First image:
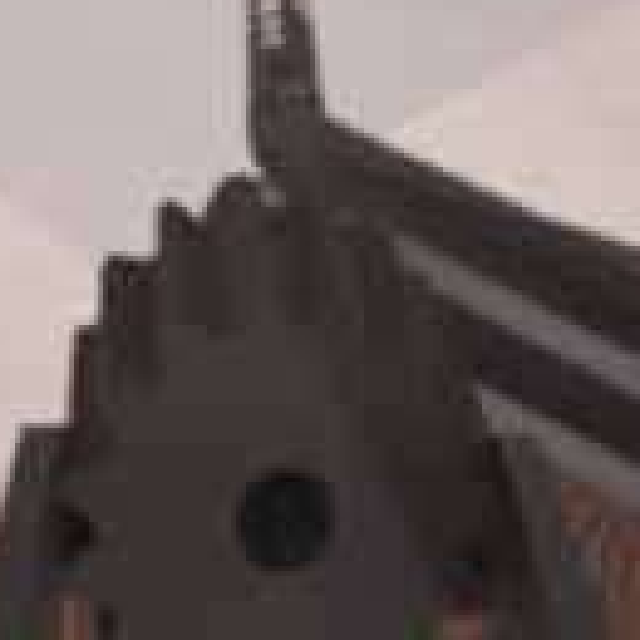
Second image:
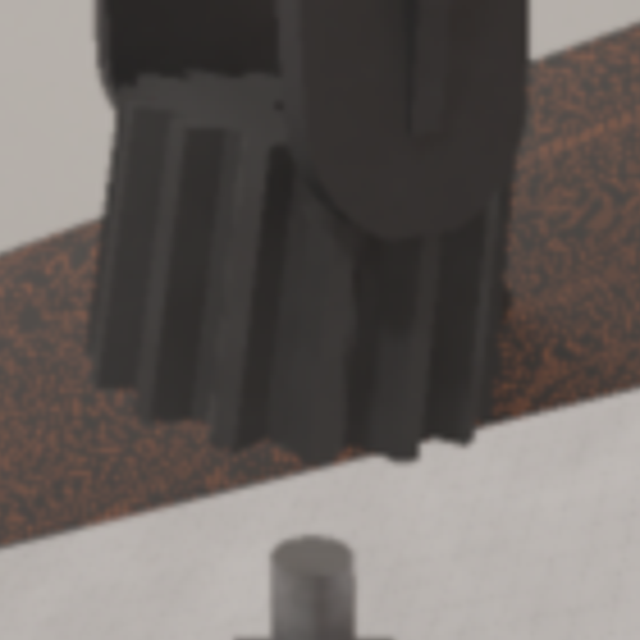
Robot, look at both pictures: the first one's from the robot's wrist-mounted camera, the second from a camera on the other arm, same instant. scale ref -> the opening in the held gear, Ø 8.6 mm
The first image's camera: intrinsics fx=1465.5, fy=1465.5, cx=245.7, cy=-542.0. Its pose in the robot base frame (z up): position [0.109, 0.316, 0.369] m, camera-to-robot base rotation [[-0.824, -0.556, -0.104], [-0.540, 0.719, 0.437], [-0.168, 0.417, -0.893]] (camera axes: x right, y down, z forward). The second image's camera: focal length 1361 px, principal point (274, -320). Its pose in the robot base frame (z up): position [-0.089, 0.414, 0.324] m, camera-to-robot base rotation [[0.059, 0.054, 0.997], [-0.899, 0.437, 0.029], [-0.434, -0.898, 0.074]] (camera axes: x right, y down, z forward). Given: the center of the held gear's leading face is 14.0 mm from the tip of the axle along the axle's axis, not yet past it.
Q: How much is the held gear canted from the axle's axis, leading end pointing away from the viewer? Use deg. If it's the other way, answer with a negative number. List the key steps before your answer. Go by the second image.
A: Leading end at (287, 372)
10 mm back along its center line: (300, 262)
If it were straight, that would be at (287, 260)
The difference has a component of 0.4 px toward the viewer
At about 2.96 px/mm, that's 0.4 / 2.96 = 0.1 mm
Its tail end leans asin(0.1 / 10) = 1° that way, so its leading end points away from the viewer
So: 1
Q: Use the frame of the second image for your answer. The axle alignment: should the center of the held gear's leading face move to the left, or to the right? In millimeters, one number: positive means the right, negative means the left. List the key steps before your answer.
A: Leading end at (287, 372), axle at (312, 555)
Gap along the axis ≈ 14.0 mm
Pushed straight on, it lands at (287, 533)
Its miss has a component of 25.3 px to the left
Scale that way ≈ 11.02 px/mm
Offset = 25.3 / 11.02 = 2.3 mm
So: 2.3
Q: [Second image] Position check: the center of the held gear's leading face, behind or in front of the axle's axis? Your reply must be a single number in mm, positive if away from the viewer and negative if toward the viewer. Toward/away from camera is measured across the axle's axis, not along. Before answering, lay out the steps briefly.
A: The second image: leading end at (287, 372), axle at (312, 555)
The first image: leading end at (259, 367), axle at (299, 288)
Let g be the gap along the axis, d the offset away from the second image's camera, and s the offset to the right in the second image
s ≈ -2.3 mm
In the second image it looks 14.4 mm out along the axis: 0.91 g + 0.42 d = 14.4
In the first image it looks -4.6 mm across the axis (right is positive): -0.81 d + 0.59 s = -4.6
Solving: g = 14.0 mm, d = 4.0 mm
So: 4.0
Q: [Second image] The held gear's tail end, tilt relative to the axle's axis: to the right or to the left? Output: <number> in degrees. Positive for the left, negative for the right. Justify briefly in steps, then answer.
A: Leading end at (287, 372)
10 mm back along its center line: (300, 262)
If it were straight, that would be at (287, 260)
The difference has a component of 12.7 px to the right
At about 10.56 px/mm, that's 12.7 / 10.56 = 1.2 mm
Its tail end leans asin(1.2 / 10) = 7° that way, so its leading end points to the left
So: -7
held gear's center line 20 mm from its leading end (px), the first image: (280, 491)
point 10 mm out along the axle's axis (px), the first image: (303, 344)
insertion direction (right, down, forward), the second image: [0.00, 0.99, -0.14]
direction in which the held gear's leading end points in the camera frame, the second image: [-0.12, 0.98, -0.13]
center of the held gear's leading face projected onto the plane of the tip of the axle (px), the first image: (257, 287)
